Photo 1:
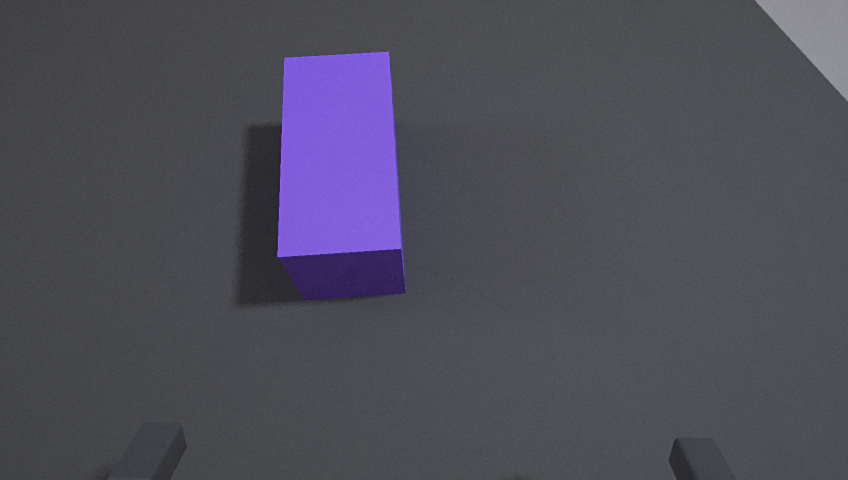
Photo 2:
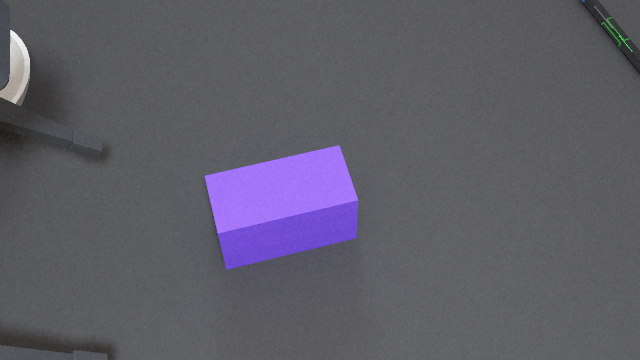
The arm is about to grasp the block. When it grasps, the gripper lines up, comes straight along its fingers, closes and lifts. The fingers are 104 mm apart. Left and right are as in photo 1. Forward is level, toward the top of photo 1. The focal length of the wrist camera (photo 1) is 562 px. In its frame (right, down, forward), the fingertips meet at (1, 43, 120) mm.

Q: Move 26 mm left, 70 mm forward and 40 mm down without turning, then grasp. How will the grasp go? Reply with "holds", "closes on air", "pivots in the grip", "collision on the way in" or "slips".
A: holds

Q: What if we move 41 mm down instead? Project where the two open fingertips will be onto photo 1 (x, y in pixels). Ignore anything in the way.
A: (242, 447) and (611, 458)

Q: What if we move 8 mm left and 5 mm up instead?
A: (138, 432) and (642, 446)

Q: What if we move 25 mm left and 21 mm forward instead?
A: (93, 340) and (545, 352)

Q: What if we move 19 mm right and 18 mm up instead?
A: (247, 426) and (809, 443)

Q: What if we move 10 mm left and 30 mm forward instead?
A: (166, 300) and (606, 312)
